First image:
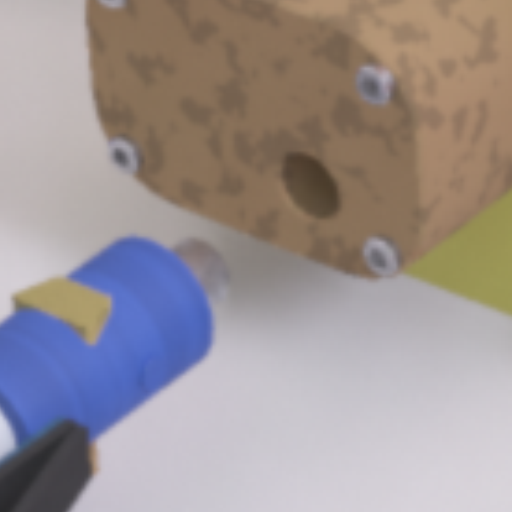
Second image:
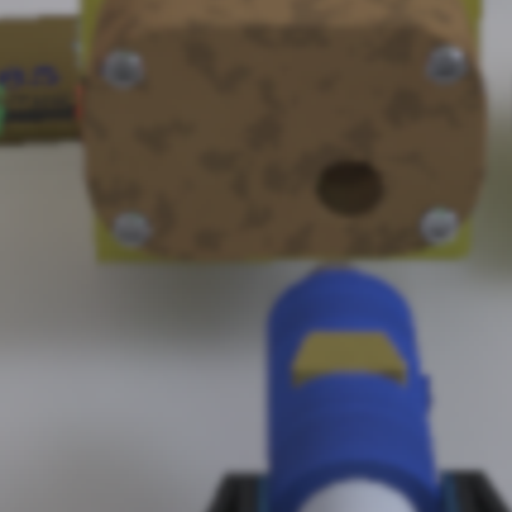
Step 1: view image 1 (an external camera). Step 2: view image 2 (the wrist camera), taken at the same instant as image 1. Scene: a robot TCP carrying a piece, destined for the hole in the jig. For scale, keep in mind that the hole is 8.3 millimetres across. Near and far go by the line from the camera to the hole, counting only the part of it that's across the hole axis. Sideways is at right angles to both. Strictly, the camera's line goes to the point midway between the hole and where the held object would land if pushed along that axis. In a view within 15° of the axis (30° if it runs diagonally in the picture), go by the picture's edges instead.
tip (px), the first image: (203, 268)
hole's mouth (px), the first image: (307, 187)
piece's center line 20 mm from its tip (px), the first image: (86, 353)
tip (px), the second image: (336, 287)
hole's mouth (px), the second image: (350, 190)
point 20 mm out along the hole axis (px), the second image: (360, 286)
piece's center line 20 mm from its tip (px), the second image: (345, 402)
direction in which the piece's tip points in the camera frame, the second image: [-0.01, -0.41, 0.91]
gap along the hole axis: 15.8 mm
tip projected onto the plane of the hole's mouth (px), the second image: (329, 212)
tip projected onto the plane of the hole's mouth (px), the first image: (292, 204)
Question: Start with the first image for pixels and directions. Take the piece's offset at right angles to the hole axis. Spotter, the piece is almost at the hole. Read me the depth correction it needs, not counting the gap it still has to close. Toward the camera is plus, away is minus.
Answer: +3.9 mm
